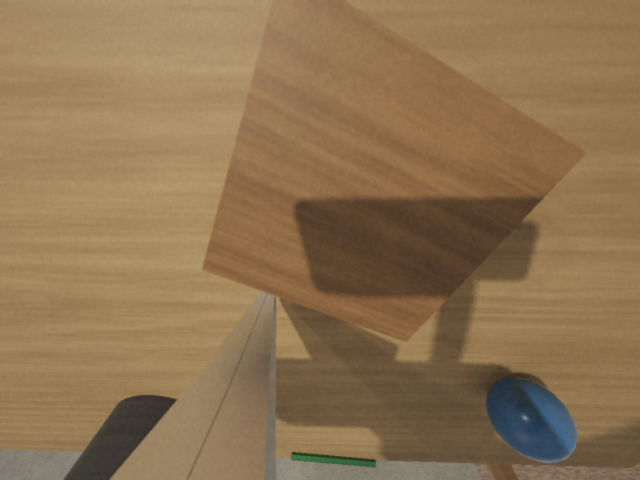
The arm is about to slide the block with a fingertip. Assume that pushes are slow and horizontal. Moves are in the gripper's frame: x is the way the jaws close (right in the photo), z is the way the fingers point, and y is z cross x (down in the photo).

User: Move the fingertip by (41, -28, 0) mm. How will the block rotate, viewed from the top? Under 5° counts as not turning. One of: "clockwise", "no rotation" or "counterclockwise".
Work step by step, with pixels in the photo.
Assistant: The push goes from (270, 295) to (373, 241).
In the photo, it goes mostly right.
The center of mass is at (357, 196). Projected to the push's height, it's at (354, 187).
The push's line passes below the center of mass.
Pushing right, below the center of mass, turns it counterclockwise.
Answer: counterclockwise
